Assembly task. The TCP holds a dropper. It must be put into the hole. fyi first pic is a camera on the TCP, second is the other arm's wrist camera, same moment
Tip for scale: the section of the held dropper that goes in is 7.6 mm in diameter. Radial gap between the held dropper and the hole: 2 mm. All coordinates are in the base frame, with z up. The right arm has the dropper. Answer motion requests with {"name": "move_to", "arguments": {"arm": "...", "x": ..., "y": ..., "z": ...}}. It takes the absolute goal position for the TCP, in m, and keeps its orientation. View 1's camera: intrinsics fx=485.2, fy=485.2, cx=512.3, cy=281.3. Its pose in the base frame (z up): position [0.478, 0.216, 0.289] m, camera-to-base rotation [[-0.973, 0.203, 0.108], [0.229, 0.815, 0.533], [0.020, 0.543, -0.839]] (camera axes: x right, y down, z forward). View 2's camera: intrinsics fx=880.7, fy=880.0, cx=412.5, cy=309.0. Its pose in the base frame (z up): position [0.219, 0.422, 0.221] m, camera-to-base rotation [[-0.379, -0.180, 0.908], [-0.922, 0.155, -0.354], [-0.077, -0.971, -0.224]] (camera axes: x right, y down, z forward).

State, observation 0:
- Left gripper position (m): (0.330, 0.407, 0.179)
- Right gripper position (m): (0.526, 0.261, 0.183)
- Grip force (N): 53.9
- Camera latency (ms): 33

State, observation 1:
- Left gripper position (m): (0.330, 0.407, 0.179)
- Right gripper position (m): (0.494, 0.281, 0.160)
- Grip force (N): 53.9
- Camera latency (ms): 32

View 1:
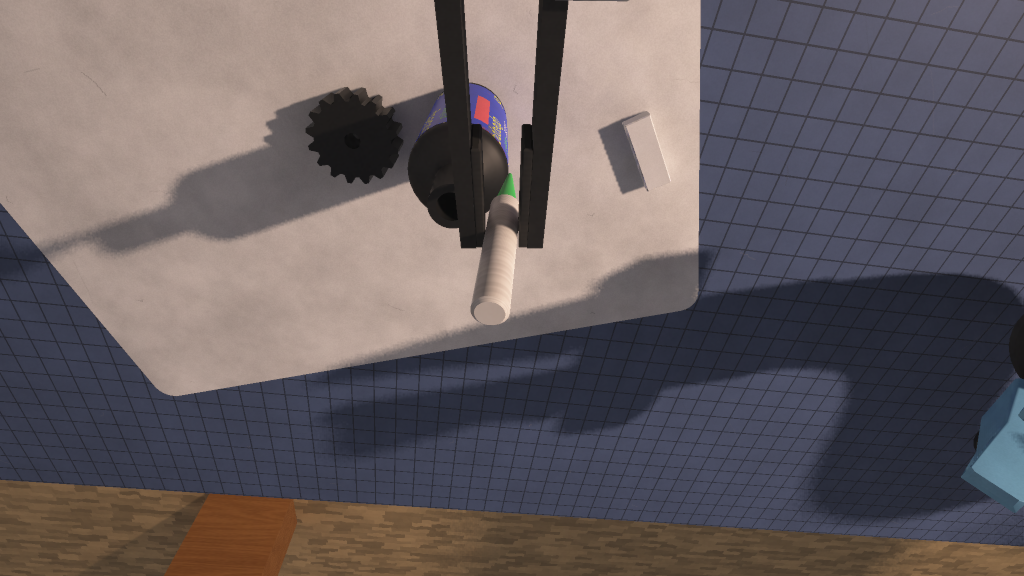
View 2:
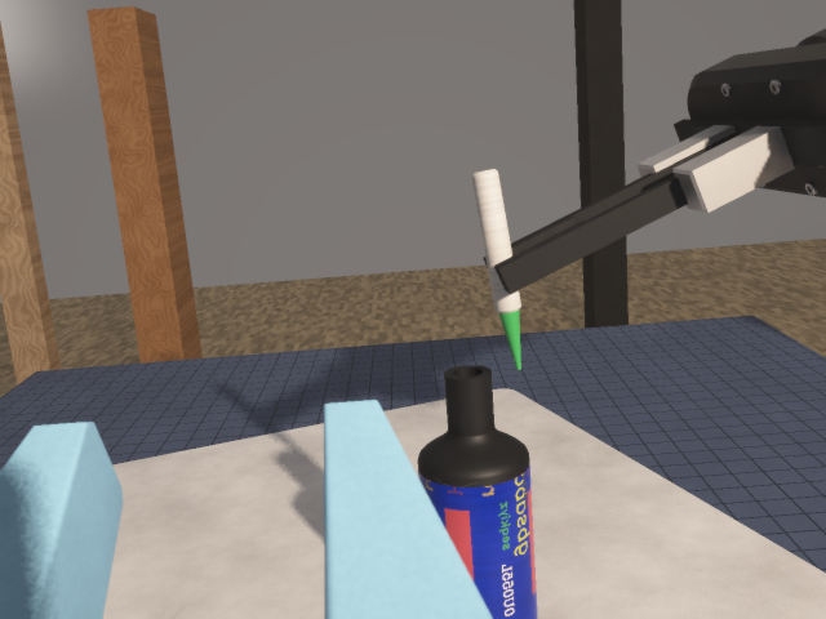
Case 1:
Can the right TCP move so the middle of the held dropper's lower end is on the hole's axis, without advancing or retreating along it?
{"name": "move_to", "arguments": {"arm": "right", "x": 0.519, "y": 0.290, "z": 0.160}}
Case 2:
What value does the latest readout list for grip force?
53.9 N
